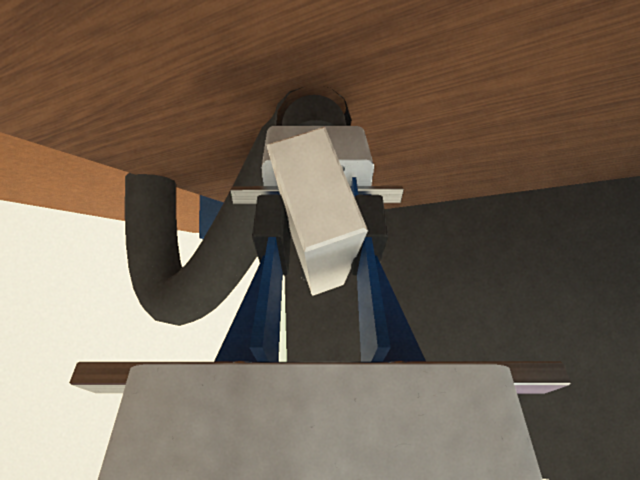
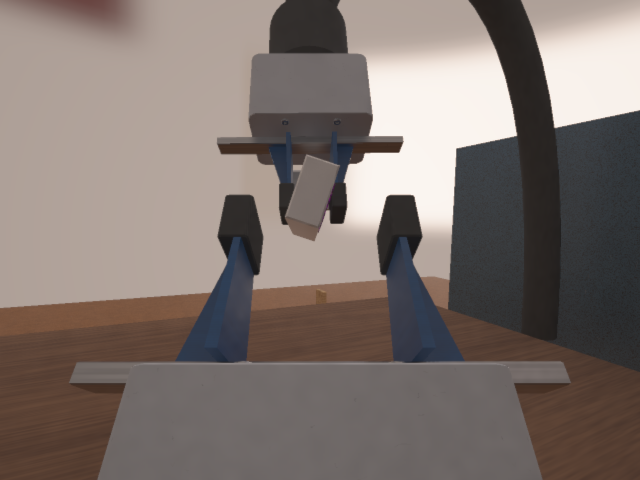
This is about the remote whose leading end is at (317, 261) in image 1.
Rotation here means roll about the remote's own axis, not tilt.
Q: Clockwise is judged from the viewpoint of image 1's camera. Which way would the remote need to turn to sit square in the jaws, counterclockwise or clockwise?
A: Clockwise
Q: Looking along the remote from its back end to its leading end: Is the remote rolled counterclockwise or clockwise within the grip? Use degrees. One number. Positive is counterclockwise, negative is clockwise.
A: 20
